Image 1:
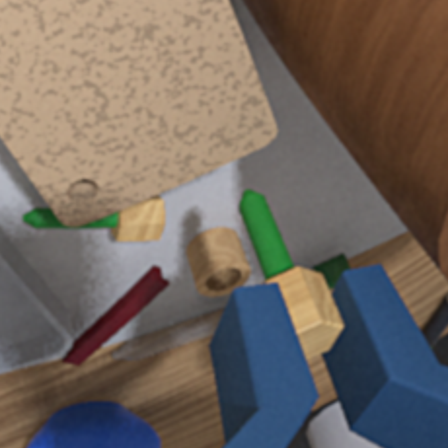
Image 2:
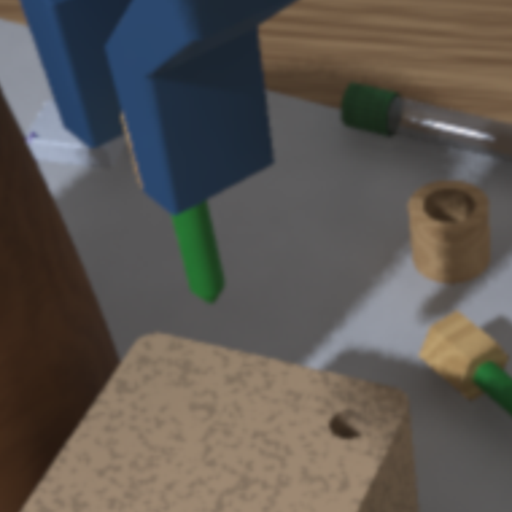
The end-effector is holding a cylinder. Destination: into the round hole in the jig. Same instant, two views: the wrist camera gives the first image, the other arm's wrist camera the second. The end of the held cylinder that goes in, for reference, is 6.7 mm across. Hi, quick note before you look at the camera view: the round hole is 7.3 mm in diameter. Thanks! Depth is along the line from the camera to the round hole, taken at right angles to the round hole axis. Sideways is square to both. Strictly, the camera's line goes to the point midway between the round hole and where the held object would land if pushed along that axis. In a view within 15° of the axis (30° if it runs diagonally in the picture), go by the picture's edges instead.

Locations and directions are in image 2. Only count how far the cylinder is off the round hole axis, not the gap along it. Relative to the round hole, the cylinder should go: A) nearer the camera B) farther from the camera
A
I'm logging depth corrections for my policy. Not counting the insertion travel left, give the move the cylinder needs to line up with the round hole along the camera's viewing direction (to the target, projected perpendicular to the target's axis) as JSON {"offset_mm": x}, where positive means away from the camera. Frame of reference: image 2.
{"offset_mm": -32.3}
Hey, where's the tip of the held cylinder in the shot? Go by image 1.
[246, 191]
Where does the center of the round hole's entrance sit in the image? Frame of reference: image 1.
[82, 190]
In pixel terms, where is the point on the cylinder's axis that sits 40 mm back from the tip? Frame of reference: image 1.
[301, 329]
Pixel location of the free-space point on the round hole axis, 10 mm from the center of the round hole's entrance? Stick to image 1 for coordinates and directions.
[88, 222]
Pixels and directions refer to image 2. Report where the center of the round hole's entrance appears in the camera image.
[348, 424]
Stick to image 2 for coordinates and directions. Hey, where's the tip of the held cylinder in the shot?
[211, 300]
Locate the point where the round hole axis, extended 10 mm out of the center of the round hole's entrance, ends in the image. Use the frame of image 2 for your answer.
[343, 385]
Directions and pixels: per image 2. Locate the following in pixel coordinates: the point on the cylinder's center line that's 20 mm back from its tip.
[190, 215]
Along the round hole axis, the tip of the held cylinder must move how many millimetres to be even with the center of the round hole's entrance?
5.3 mm
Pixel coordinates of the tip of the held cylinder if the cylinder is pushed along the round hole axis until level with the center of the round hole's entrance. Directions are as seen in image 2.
[216, 321]
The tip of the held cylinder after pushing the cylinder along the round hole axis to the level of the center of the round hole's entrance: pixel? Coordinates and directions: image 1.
[240, 176]
